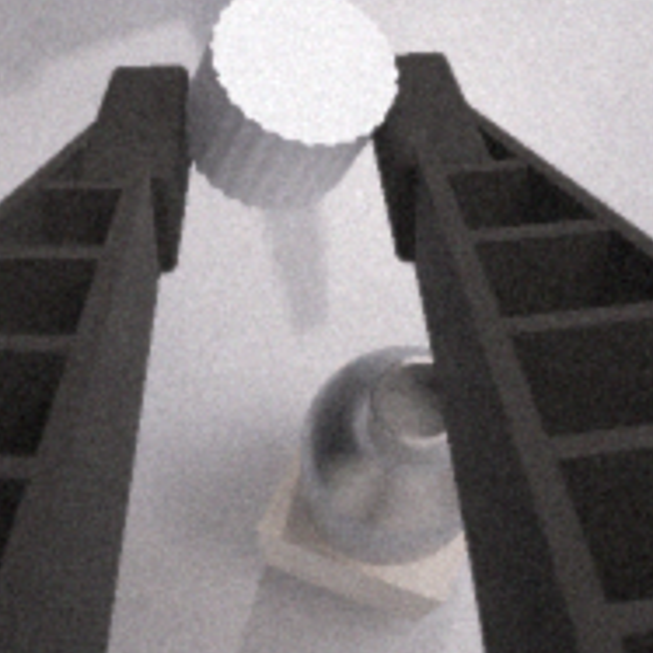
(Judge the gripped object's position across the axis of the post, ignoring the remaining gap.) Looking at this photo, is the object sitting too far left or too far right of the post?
It's sitting too far left.

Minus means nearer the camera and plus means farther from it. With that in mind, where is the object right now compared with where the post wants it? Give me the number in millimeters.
+19.2 mm

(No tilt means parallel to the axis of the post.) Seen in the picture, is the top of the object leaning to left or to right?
right

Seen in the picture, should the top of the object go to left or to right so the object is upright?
left

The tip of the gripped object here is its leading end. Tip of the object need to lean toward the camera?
No

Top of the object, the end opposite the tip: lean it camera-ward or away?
Camera-ward
